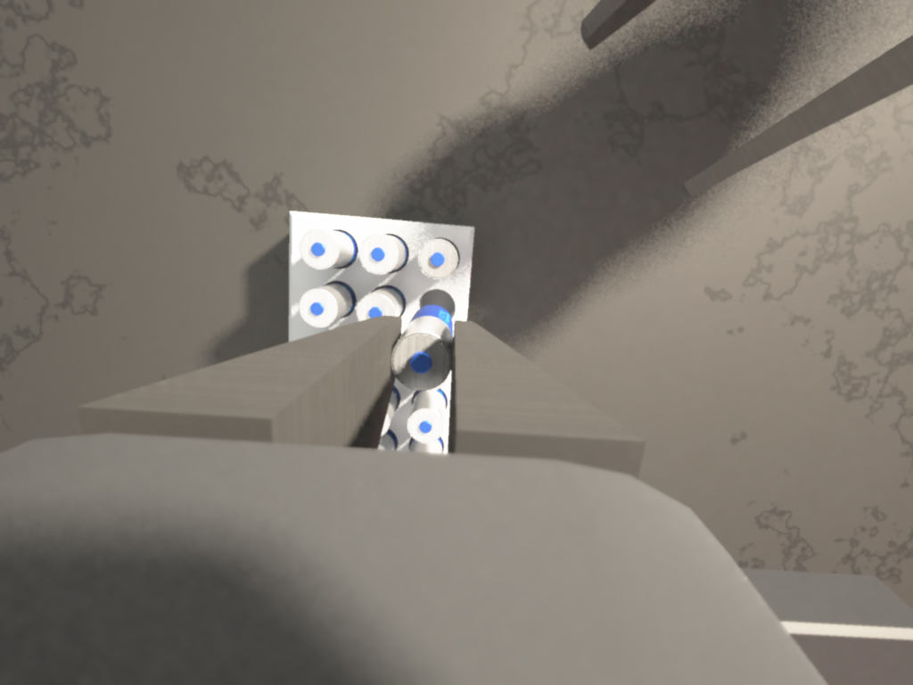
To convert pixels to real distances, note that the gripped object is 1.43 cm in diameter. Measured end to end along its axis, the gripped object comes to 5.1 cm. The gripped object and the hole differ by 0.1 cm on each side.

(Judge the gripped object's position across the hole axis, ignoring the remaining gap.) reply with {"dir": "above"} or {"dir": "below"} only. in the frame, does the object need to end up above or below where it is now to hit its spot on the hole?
{"dir": "above"}
